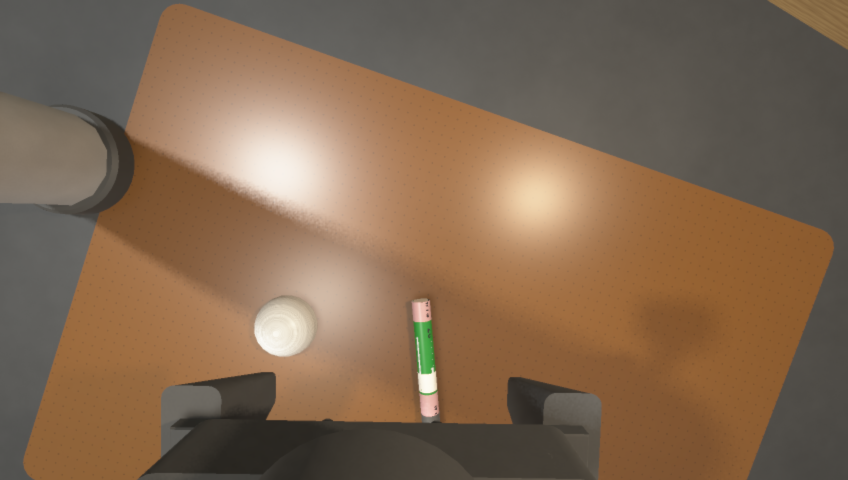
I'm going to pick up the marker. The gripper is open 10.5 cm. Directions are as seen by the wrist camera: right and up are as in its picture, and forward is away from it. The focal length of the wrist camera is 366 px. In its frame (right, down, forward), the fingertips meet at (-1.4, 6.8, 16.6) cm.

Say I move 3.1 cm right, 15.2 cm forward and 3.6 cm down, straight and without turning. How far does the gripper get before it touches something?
All the way

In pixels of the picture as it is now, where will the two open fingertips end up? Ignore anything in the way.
(383, 358) and (503, 361)

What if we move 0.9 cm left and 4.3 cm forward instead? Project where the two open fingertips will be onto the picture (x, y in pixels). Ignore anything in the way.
(290, 357) and (474, 361)

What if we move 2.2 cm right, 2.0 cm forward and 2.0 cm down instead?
(334, 412) and (540, 415)

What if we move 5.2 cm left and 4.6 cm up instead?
(161, 285) and (394, 291)

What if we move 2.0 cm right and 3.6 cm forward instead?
(339, 361) and (529, 365)
